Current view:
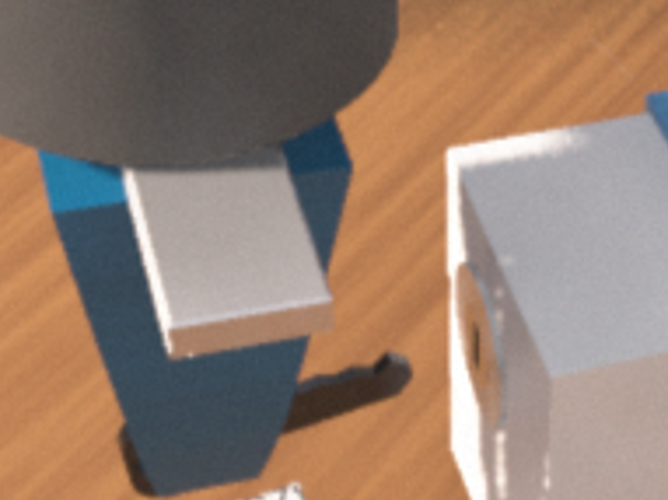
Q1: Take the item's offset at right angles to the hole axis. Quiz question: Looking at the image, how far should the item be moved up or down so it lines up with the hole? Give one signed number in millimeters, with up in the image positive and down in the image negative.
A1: +1 mm

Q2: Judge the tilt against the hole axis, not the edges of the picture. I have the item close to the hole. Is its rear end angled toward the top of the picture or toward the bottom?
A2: Bottom

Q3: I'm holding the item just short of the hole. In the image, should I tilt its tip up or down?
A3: Down
